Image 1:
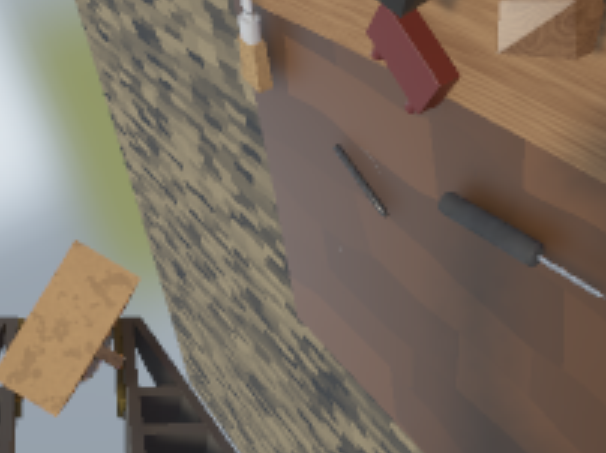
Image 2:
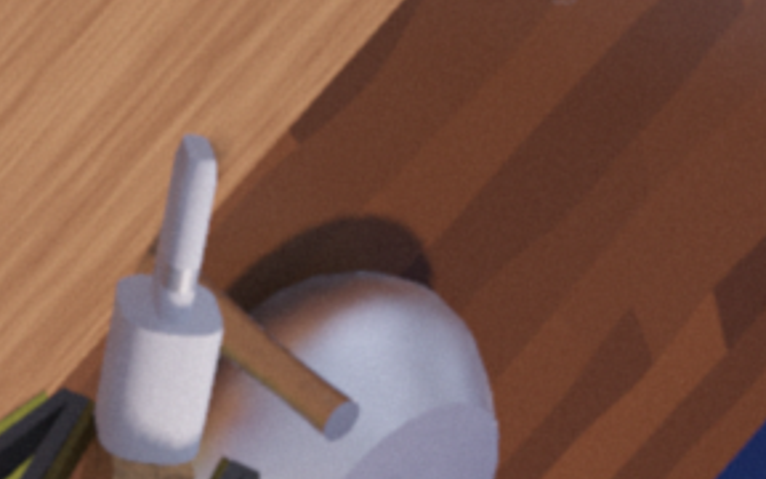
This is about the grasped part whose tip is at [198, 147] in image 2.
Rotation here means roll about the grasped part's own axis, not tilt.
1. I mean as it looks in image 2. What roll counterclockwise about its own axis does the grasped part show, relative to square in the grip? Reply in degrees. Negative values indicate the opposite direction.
31

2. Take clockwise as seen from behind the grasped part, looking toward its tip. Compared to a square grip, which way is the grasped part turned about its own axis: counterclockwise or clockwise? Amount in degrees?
31° clockwise

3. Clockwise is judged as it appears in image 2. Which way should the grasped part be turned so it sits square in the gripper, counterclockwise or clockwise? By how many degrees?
31° clockwise
